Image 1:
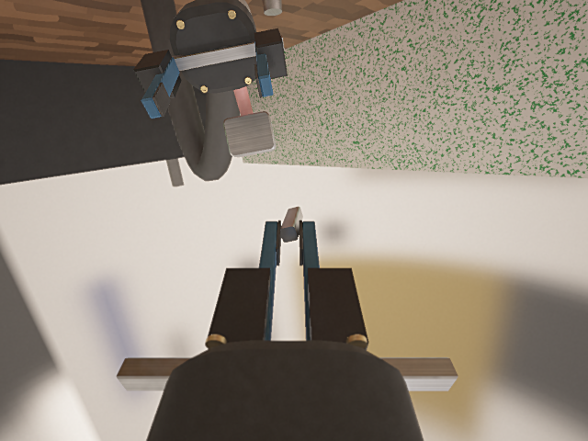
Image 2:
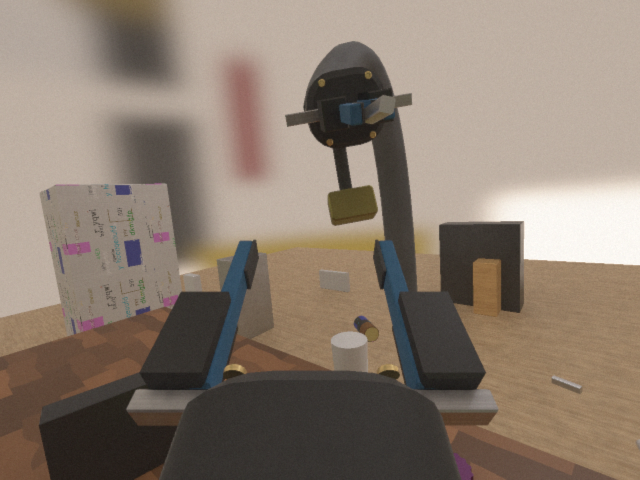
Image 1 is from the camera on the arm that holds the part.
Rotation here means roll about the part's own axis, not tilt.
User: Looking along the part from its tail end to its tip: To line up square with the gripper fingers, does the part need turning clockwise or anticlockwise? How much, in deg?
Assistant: Clockwise, 18°

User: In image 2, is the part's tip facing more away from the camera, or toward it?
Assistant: Toward
